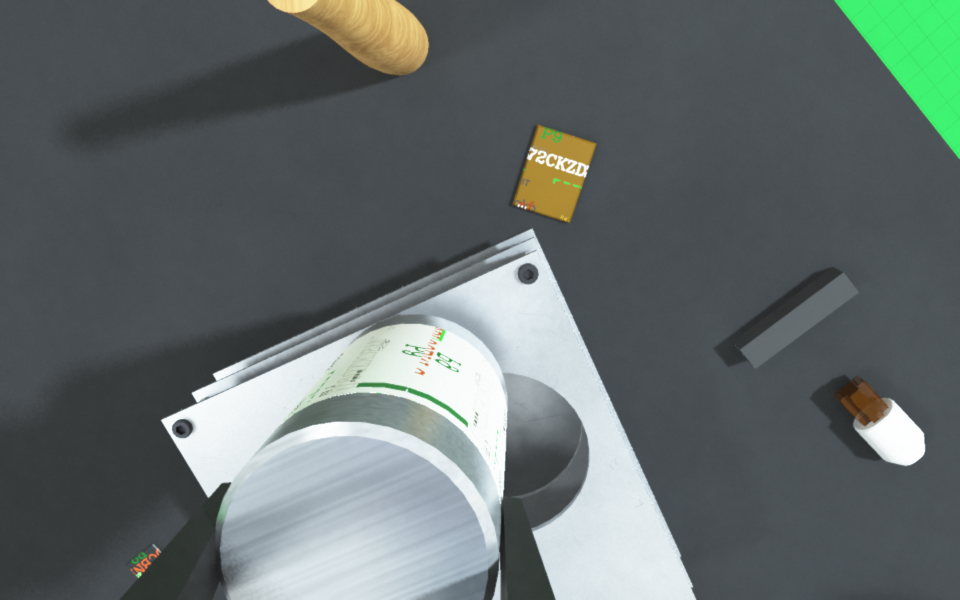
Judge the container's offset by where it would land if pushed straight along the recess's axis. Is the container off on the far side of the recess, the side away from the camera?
No

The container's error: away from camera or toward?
Toward the camera.

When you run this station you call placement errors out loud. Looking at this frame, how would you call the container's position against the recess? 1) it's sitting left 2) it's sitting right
1

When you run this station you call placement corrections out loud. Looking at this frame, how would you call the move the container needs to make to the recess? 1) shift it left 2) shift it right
2

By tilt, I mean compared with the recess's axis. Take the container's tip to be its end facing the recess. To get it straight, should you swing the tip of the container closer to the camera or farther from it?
closer
